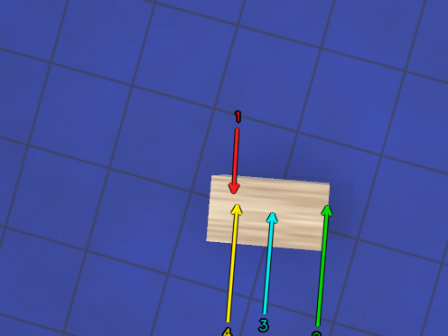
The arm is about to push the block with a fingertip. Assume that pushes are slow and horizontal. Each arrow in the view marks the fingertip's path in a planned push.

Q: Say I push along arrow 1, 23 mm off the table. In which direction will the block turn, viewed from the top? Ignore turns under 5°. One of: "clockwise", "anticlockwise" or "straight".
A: anticlockwise
